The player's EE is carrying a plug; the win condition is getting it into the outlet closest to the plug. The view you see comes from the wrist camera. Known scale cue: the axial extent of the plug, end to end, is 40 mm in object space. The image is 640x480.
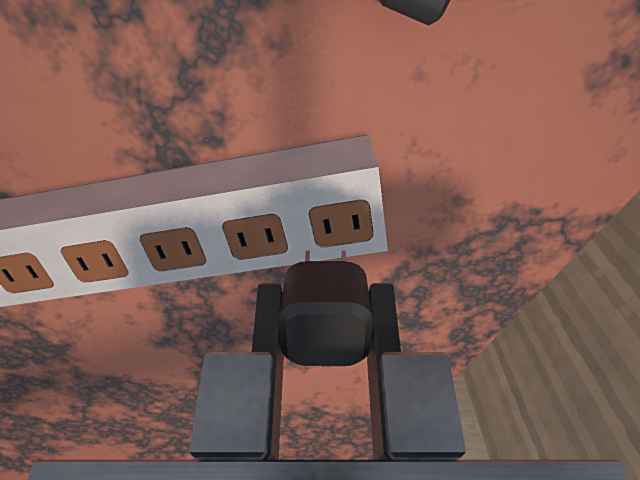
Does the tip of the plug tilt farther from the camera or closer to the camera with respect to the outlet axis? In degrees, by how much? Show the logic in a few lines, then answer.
If it were straight, the plug would be seen about 35° from end-on
It's seen about 35° from end-on
Its back end leans 35 - 35 = 0°
So: 0°

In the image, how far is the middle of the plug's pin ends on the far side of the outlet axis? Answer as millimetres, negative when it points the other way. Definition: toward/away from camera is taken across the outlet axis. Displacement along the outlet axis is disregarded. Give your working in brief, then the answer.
Tip at [325, 257], outlet at [341, 224]
Gap along the axis ≈ 33.2 mm
Pushed straight in, it lands at [325, 213]
Its miss has a component of 11.8 px closer to the camera
Scale that way ≈ 2.01 px/mm
Offset = 11.8 / 2.01 = 5.9 mm
So: -5.9

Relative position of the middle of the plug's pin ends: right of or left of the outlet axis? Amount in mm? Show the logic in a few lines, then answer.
Tip at [325, 257], outlet at [341, 224]
Gap along the axis ≈ 33.2 mm
Pushed straight in, it lands at [325, 213]
Its miss has a component of 15.7 px left
Scale that way ≈ 2.31 px/mm
Offset = 15.7 / 2.31 = 6.8 mm
So: 6.8 mm left

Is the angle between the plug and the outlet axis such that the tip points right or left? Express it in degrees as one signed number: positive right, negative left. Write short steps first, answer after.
Tip at [325, 257]
30 mm back along its center line: [325, 315]
If it were straight, that would be at [325, 315]
The difference has a component of 0.0 px right
At about 3.37 px/mm, that's 0.0 / 3.37 = 0.0 mm
Its back end leans asin(0.0 / 30) = 0° that way
So: 0

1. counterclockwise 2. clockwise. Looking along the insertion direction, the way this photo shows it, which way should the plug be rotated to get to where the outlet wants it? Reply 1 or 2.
1

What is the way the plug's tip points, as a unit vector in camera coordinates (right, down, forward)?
[0.01, -0.53, 0.85]

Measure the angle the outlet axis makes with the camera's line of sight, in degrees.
30

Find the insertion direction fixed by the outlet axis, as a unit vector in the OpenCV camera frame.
[0.01, -0.53, 0.85]
